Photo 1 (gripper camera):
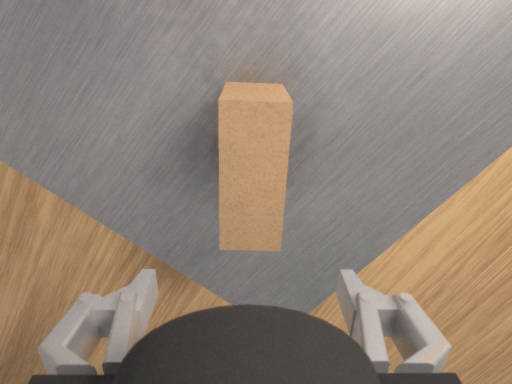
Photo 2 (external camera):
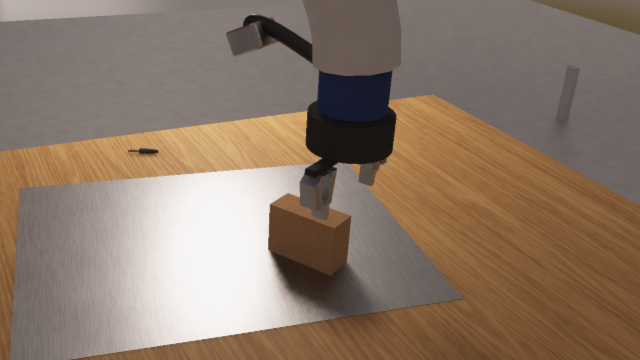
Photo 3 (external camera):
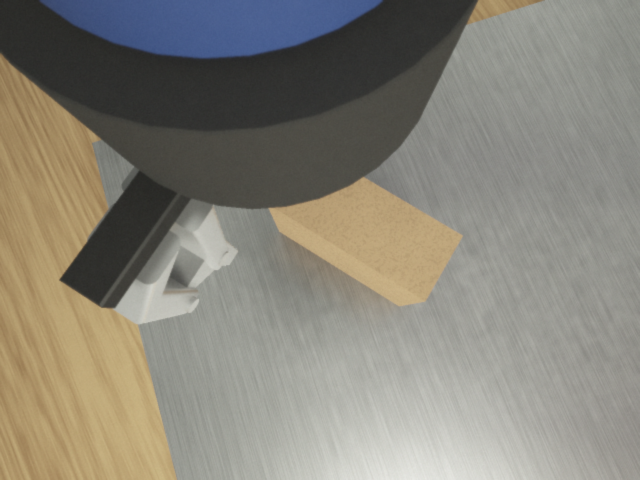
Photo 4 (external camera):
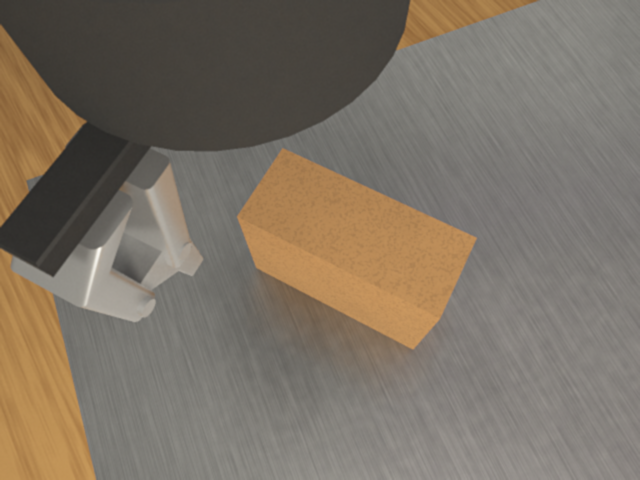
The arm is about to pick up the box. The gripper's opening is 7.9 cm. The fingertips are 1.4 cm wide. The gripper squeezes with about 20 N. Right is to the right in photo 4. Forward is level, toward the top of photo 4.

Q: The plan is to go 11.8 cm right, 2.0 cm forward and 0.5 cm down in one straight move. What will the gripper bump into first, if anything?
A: Nothing
